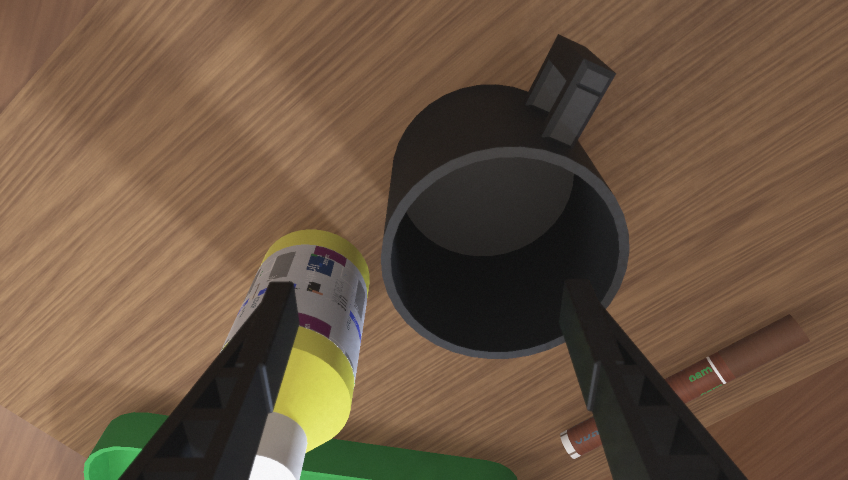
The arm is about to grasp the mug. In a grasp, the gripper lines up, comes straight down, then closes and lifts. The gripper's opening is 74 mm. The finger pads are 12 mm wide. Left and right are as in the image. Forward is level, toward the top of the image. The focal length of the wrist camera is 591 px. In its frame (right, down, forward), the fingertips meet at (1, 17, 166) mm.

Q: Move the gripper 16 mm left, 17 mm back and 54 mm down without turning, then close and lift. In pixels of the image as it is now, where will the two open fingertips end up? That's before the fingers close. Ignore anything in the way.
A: (286, 256) and (484, 255)

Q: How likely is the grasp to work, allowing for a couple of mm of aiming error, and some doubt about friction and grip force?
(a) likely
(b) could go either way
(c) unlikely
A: a

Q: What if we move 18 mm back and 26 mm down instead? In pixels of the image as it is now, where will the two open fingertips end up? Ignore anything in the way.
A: (317, 302) and (539, 300)

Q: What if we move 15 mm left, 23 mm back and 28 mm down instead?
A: (275, 310) and (492, 308)

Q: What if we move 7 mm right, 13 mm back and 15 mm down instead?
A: (334, 308) and (570, 306)

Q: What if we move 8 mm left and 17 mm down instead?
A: (280, 270) and (522, 268)

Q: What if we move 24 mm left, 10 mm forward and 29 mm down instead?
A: (234, 223) and (468, 221)

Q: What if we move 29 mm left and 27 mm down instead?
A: (221, 253) and (452, 251)

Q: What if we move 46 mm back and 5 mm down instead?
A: (314, 410) and (541, 409)

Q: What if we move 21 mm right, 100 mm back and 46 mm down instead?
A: (390, 431) and (561, 430)
